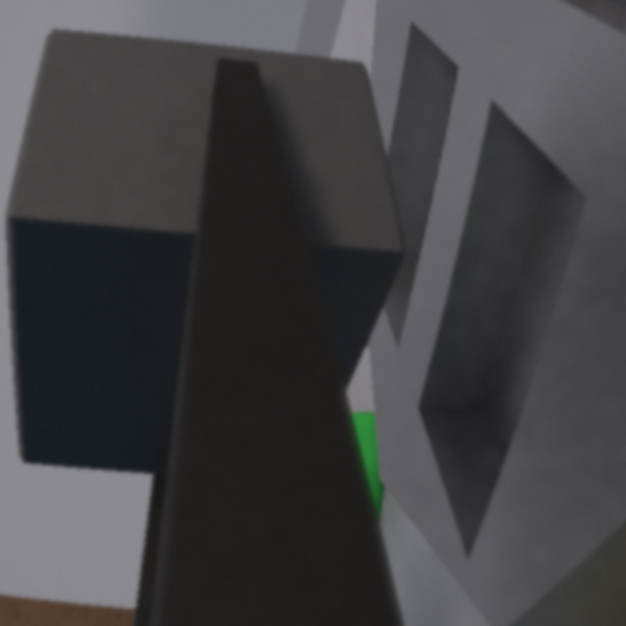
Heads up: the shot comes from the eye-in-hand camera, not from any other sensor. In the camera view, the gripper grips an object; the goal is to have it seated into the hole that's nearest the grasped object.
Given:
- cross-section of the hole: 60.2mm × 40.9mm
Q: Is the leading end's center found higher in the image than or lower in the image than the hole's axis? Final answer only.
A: higher
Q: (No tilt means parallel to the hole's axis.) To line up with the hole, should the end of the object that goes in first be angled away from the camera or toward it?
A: toward
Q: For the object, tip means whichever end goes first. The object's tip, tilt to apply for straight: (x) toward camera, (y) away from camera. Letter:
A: x
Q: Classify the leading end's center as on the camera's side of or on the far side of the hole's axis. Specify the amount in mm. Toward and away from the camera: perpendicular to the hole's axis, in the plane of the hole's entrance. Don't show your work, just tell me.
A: 9 mm to the far side
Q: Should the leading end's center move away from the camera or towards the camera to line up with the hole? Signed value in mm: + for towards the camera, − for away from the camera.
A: +9
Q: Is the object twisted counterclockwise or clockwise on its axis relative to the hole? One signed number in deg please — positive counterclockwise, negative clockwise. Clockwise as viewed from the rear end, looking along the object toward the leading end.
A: -21
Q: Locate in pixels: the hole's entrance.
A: (485, 325)
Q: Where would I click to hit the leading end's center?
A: (338, 285)
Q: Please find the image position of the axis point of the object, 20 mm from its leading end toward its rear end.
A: (213, 275)
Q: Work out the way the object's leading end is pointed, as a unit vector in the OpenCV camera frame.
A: [0.99, 0.09, 0.09]
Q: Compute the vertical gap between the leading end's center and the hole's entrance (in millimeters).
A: 22
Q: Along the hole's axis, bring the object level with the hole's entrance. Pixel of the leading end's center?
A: (469, 296)
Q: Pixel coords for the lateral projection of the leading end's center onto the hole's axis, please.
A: (347, 315)
